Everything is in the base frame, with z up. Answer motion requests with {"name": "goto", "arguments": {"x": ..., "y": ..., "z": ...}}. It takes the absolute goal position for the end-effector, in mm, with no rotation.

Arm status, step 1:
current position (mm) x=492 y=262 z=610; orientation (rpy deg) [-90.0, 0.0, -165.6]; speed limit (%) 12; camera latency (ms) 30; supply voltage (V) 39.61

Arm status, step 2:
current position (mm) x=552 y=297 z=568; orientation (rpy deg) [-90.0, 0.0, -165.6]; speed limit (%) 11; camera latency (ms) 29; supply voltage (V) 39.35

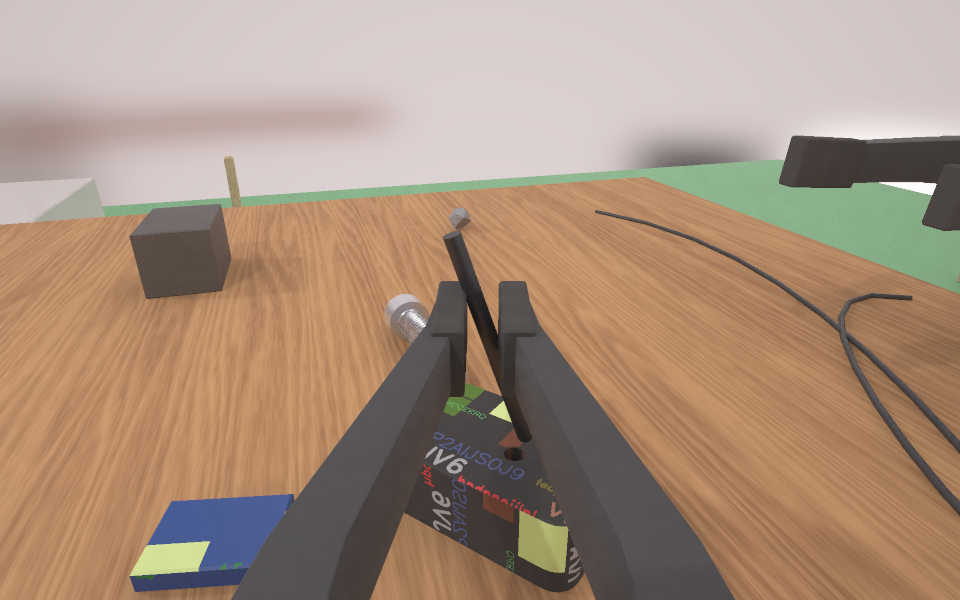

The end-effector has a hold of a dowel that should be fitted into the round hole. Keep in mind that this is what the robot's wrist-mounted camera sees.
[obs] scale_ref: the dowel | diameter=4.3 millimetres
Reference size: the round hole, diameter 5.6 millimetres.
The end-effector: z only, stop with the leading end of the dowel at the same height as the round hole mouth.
{"name": "goto", "arguments": {"x": 552, "y": 297, "z": 562}}
